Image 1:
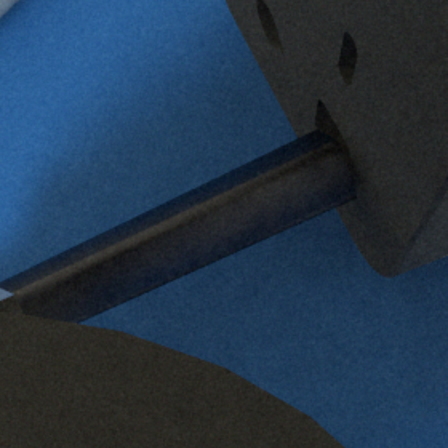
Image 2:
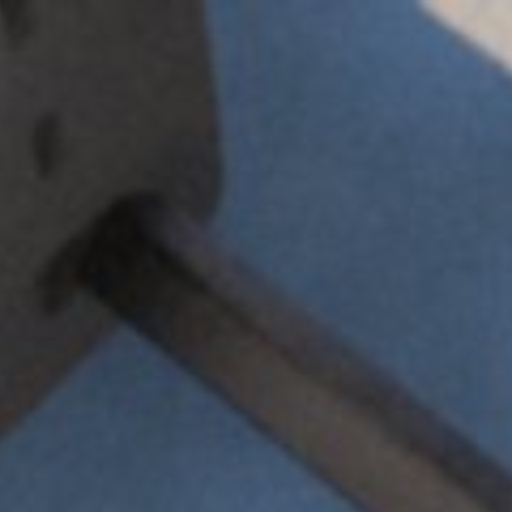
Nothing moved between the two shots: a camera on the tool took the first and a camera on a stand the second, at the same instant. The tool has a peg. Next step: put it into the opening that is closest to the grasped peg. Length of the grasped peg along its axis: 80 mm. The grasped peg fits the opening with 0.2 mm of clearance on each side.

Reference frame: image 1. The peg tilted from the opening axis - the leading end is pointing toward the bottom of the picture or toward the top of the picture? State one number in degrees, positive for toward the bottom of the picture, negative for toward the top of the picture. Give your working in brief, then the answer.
Leading end at (335, 163)
30 mm back along its center line: (82, 281)
If it were straight, that would be at (81, 278)
The difference has a component of 3.3 px toward the bottom of the picture
At about 8.25 px/mm, that's 3.3 / 8.25 = 0.4 mm
Its rear end leans asin(0.4 / 30) = 1° that way, so its leading end points toward the top of the picture
Answer: -1
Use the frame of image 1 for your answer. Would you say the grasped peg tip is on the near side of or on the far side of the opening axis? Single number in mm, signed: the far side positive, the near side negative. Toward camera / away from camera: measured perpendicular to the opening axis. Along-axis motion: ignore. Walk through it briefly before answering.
Image 1: leading end at (335, 163), opening at (331, 138)
Image 2: leading end at (116, 236), opening at (75, 265)
Let g be the gap along the axis, d the offset away from image 1's camera, and s the offset downward in image 1
s ≈ 2.7 mm
In image 1 it looks 0.6 mm out along the axis: 0.97 g + 0.23 d = 0.6
In image 2 it looks -3.5 mm across the axis (down is positive): 0.62 d - 0.79 s = -3.5
Solving: g = 1.1 mm, d = -2.2 mm
Answer: -2.2
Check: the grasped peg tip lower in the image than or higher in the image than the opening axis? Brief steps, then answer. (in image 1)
Leading end at (335, 163), opening at (331, 138)
Gap along the axis ≈ 1.1 mm
Pushed straight in, it lands at (346, 158)
Its miss has a component of 24.5 px toward the bottom of the picture
Scale that way ≈ 9.07 px/mm
Offset = 24.5 / 9.07 = 2.7 mm
Answer: Lower
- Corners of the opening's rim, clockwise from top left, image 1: (318, 94), (351, 152), (344, 180), (314, 126)
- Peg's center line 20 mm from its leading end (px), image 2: (320, 400)
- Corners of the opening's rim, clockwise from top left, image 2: (32, 274), (106, 204), (116, 257), (44, 326)
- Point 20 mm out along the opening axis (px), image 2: (275, 433)
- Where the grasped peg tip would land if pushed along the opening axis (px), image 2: (104, 227)
